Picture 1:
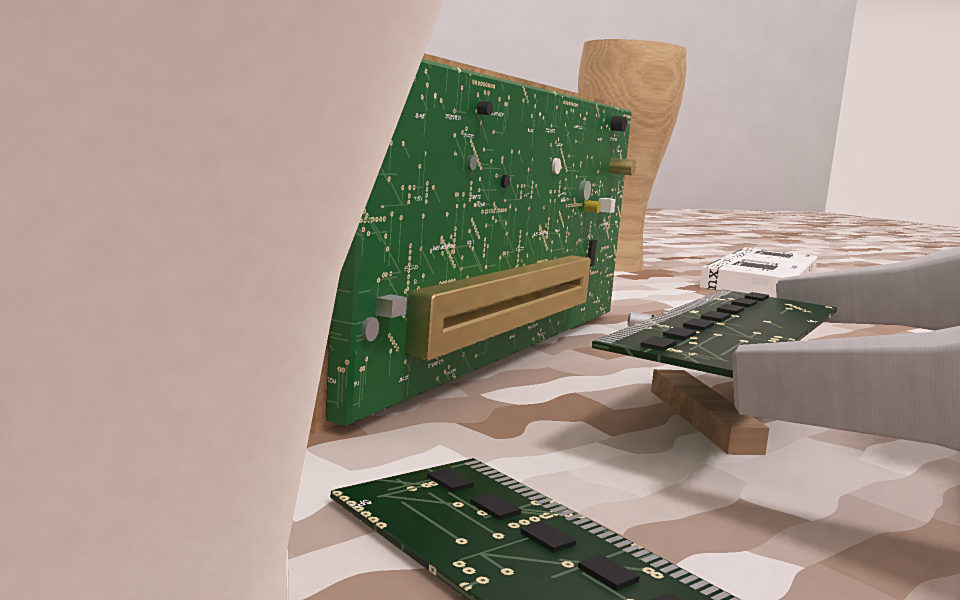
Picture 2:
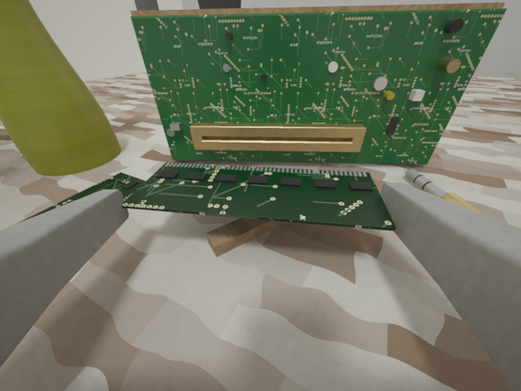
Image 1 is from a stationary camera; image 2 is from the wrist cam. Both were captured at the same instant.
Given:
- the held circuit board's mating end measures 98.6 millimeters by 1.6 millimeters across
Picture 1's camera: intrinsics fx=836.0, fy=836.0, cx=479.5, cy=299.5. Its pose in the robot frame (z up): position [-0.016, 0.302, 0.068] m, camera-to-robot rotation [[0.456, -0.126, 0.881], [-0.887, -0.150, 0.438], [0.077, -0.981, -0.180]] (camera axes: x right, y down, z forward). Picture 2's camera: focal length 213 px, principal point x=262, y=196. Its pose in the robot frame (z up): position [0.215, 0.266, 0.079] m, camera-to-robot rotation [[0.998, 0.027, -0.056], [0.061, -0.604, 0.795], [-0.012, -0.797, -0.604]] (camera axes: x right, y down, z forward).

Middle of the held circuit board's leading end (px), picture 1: x=668, y=313
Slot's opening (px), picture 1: x=525, y=299
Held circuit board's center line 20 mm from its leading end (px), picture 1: x=741, y=326
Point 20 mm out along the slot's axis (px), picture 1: x=587, y=309
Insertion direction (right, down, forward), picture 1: [-0.89, -0.15, 0.44]
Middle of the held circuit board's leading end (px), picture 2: x=261, y=168
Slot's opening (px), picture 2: x=275, y=139
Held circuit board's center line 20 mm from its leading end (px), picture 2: x=253, y=192
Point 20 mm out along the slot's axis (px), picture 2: x=275, y=152
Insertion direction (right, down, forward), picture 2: [0.06, -0.60, 0.79]
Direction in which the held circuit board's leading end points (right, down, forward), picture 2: [0.15, -0.60, 0.78]
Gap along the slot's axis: 45.6 mm
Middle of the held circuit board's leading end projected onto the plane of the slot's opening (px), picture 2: x=265, y=133
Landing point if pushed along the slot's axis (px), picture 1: x=517, y=289

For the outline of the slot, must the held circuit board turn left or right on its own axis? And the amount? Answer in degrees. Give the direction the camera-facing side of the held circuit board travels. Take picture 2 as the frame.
1° right

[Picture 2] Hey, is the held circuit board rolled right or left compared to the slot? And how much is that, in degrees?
1° left

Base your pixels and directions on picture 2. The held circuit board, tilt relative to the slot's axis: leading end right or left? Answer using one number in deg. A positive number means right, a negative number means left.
5

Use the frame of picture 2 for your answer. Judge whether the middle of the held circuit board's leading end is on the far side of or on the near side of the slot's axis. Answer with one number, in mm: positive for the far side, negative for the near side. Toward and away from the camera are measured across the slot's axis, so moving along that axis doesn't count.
-3.7

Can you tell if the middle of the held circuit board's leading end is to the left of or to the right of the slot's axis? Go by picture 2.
Left
